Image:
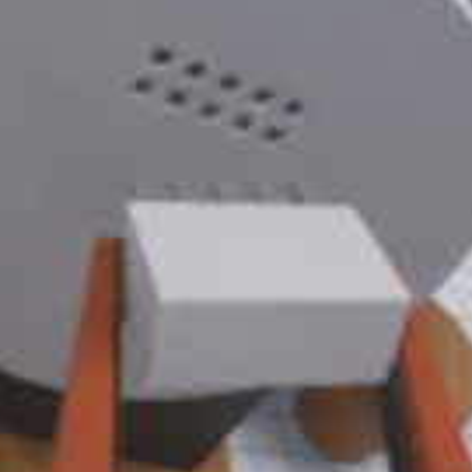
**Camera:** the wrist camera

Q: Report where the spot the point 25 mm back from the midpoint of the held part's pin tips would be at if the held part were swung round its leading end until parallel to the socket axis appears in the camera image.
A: [242, 360]

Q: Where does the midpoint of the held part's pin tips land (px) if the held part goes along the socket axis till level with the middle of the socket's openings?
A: [195, 109]

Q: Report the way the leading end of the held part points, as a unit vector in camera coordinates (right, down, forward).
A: [-0.22, -0.53, 0.82]

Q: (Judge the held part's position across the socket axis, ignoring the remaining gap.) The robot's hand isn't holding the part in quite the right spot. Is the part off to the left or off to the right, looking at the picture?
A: It's off to the left.

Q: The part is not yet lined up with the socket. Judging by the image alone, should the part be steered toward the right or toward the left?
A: Toward the right

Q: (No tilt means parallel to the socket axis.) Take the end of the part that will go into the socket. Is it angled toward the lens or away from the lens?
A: Away from the lens

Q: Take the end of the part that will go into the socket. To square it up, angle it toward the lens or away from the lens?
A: Toward the lens

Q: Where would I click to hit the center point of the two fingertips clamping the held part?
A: [246, 261]

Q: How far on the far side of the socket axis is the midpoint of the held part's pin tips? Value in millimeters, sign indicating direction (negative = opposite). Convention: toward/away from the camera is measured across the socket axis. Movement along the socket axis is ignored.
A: 0.9

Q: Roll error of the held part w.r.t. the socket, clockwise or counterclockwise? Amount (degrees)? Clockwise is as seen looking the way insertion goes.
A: counterclockwise, 19.5°

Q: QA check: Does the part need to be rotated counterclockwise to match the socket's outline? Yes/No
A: No

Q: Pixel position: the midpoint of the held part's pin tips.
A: [212, 200]

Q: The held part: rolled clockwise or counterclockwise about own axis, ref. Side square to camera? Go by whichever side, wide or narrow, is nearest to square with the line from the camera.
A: clockwise

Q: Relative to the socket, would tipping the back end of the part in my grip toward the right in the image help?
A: No

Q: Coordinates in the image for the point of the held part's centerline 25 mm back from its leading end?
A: [267, 316]

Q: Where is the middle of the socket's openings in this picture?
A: [220, 99]

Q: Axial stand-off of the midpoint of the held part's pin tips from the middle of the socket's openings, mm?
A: 17.3 mm
